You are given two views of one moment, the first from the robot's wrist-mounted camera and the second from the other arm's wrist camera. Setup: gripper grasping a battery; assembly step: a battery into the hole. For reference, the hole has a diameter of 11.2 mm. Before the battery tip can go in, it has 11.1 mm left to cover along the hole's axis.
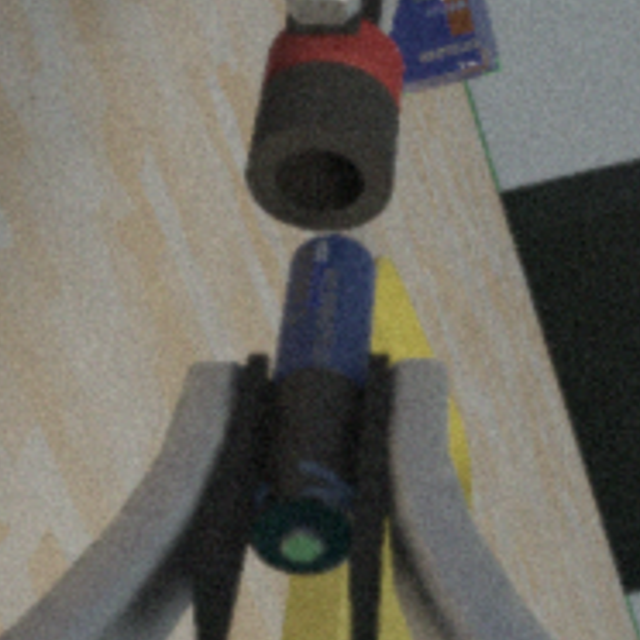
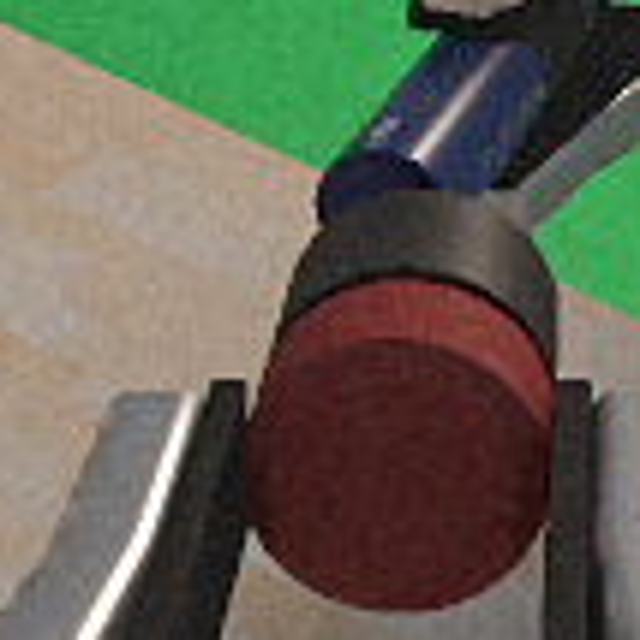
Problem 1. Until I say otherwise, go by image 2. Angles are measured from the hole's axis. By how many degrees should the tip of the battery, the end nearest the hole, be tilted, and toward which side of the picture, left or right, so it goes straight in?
13° to the right
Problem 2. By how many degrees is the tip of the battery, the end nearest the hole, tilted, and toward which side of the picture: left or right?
13° to the left
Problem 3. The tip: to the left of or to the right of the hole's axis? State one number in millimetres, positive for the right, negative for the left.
-4
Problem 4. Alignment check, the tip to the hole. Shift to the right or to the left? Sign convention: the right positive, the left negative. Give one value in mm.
4
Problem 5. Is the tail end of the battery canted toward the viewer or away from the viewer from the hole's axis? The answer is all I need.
toward
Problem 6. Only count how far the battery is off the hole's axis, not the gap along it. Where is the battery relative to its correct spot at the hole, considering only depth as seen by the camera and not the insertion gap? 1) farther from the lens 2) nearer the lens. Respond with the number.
2
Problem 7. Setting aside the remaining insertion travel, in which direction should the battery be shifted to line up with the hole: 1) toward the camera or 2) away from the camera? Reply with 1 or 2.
2
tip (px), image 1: (332, 268)
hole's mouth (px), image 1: (319, 181)
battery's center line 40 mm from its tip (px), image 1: (306, 507)
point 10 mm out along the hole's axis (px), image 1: (311, 240)
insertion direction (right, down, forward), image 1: [0.02, -0.68, 0.74]
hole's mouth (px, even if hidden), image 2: (423, 314)
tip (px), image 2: (381, 215)
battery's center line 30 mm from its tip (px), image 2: (498, 61)
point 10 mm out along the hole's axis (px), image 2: (433, 252)
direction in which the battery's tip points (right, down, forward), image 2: [-0.23, 0.32, -0.92]
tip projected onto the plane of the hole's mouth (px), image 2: (366, 282)
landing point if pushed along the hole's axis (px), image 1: (340, 202)
